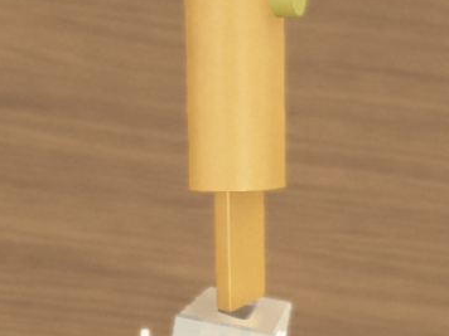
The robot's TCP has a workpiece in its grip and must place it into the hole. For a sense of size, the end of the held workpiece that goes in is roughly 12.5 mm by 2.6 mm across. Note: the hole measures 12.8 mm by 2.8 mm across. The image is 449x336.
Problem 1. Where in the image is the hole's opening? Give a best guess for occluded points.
(238, 307)
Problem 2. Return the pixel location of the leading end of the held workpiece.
(239, 302)
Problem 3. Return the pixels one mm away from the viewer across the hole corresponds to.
1.5
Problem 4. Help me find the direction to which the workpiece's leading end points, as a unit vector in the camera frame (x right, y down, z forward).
[0.02, 0.99, 0.14]
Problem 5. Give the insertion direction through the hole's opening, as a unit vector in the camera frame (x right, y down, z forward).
[-0.17, 0.97, 0.16]
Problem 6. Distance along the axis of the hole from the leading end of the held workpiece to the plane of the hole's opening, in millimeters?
0.6 mm
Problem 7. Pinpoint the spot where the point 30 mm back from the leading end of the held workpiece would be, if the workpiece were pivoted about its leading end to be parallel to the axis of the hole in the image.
(281, 65)
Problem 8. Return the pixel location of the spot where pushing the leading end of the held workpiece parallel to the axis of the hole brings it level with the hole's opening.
(238, 307)
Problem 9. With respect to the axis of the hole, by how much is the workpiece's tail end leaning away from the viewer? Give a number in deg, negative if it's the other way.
1
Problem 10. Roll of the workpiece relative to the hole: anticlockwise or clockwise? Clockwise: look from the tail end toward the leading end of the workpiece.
clockwise
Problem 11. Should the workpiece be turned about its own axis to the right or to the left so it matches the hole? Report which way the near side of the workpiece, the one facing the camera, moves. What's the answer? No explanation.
right
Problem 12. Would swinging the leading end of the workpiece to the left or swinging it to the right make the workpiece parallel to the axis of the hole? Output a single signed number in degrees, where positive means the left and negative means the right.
11
